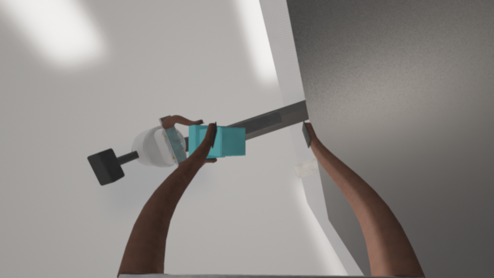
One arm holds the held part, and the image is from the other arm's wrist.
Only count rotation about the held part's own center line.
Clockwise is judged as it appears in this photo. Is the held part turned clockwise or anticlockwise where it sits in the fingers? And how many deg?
21.3 deg clockwise

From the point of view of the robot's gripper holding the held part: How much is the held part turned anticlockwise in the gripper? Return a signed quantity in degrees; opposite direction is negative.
21.3

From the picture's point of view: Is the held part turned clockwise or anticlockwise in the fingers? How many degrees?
21.3 deg clockwise
